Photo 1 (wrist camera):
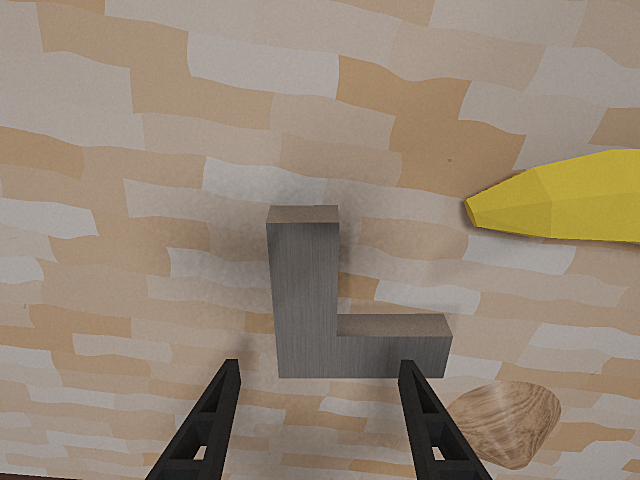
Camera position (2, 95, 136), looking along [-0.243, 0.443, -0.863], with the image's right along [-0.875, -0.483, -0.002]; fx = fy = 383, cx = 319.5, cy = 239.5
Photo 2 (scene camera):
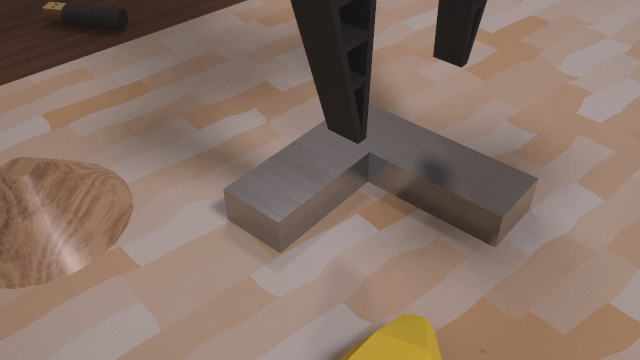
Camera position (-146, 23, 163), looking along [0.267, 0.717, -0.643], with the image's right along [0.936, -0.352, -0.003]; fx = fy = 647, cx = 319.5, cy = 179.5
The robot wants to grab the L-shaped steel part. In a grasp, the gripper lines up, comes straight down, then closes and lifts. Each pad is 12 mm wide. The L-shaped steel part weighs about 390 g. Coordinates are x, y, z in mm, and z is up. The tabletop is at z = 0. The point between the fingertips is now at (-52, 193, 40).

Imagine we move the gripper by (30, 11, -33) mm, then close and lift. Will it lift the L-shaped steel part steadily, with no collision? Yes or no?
No
